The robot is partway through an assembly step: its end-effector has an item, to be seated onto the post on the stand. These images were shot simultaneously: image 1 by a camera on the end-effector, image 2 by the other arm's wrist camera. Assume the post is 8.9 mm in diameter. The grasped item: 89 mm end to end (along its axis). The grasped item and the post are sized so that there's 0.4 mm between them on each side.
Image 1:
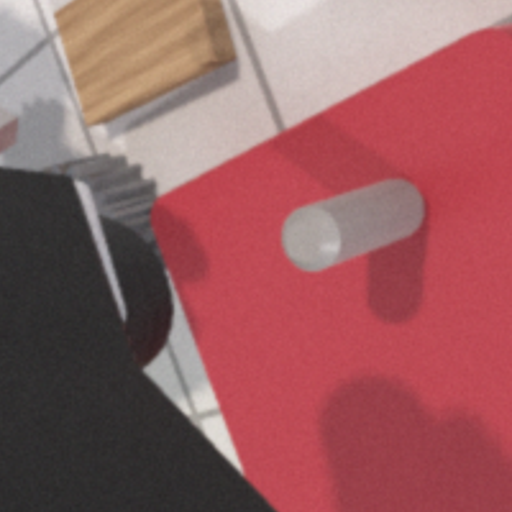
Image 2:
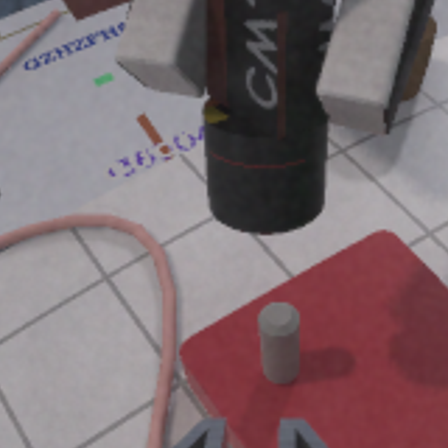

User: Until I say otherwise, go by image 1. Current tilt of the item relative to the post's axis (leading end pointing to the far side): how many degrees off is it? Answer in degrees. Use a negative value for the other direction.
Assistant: +11
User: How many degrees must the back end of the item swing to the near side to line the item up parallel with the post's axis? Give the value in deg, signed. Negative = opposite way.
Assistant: -11
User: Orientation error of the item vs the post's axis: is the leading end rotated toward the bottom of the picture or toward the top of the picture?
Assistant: Up
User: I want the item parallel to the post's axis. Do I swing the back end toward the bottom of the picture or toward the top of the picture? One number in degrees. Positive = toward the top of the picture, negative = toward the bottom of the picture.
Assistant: +8
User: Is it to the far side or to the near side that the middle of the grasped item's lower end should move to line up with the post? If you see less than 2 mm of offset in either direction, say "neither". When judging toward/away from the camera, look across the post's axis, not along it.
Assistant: neither
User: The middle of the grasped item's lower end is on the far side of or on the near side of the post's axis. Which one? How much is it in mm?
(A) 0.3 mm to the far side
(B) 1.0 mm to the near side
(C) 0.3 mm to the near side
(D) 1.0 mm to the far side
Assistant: D
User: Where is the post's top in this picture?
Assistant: [303, 241]
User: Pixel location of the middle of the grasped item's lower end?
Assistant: [96, 297]
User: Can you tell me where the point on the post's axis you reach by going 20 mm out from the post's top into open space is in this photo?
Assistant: [208, 275]
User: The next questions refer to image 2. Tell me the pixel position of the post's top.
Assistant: [278, 314]
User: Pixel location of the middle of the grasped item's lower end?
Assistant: [266, 201]
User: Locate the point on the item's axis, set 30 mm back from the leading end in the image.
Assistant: [265, 35]
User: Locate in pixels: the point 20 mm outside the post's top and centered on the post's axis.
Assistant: [276, 257]
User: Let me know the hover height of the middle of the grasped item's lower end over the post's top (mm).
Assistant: 38.1 mm
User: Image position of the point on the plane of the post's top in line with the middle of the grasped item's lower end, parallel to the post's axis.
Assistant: [273, 322]
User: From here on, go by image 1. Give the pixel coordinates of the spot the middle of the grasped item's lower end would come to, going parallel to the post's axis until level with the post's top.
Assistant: [292, 230]
